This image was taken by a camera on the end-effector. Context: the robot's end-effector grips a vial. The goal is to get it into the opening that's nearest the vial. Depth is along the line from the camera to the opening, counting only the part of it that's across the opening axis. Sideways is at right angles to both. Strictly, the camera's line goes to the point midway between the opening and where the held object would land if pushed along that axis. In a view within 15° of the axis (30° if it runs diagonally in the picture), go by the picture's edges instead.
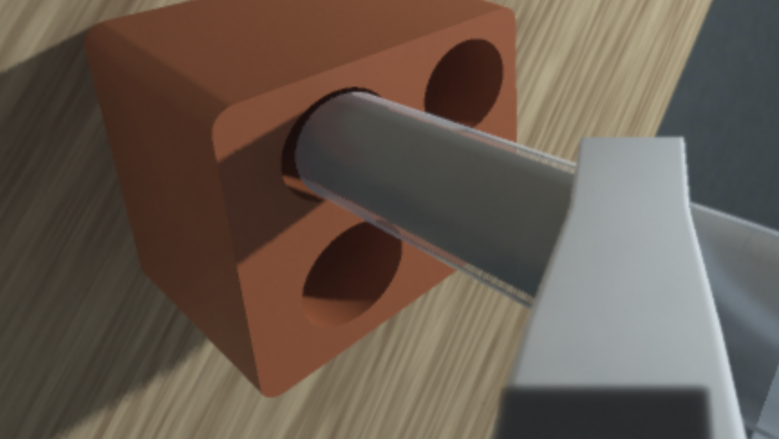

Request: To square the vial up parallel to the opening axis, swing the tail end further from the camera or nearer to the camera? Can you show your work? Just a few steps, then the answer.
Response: Tip at (347, 144)
50 mm back along its center line: (476, 199)
If it were straight, that would be at (488, 228)
The difference has a component of 22.2 px nearer to the camera
At about 2.88 px/mm, that's 22.2 / 2.88 = 7.7 mm
Its tail end leans asin(7.7 / 50) = 9° that way, so its tip points further from the camera
Answer: further
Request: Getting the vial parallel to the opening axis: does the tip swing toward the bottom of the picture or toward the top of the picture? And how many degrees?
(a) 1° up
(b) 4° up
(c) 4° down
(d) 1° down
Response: b
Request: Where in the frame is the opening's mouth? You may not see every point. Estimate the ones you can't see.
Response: (340, 144)
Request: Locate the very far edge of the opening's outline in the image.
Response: (377, 166)
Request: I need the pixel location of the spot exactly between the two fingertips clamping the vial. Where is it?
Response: (632, 233)
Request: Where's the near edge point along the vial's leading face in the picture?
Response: (309, 122)
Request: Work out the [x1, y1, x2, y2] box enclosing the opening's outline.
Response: [280, 87, 392, 201]
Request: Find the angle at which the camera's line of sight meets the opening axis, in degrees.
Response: 42
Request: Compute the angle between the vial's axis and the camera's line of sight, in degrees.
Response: 33
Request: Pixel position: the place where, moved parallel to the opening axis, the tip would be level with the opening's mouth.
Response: (339, 139)
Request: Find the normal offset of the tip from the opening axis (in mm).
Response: 1.5
